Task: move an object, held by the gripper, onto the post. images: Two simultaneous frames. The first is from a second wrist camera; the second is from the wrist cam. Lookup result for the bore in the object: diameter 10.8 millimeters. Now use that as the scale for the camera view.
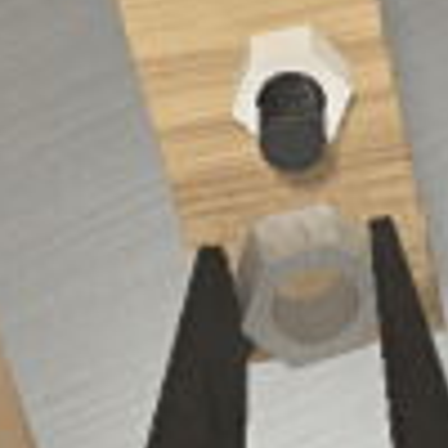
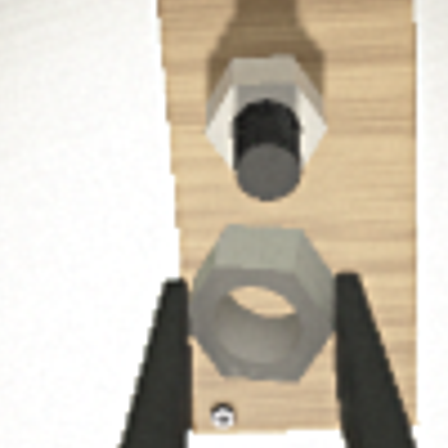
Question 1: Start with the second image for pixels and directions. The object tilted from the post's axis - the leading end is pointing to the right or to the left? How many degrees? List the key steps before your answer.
Leading end at (267, 279)
10 mm back along its center line: (254, 334)
If it were straight, that would be at (269, 334)
The difference has a component of 15.5 px to the left
At about 8.58 px/mm, that's 15.5 / 8.58 = 1.8 mm
Its rear end leans asin(1.8 / 10) = 10° that way, so its leading end points to the right
So: right, 10°
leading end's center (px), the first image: (301, 262)
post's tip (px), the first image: (292, 145)
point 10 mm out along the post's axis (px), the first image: (293, 188)
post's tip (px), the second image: (268, 173)
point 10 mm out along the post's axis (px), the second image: (270, 215)
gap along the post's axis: 24.5 mm
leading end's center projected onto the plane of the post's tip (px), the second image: (262, 169)
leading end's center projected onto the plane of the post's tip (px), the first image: (298, 149)
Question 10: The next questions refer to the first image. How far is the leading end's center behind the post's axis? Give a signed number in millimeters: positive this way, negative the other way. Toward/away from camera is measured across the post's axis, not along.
0.6
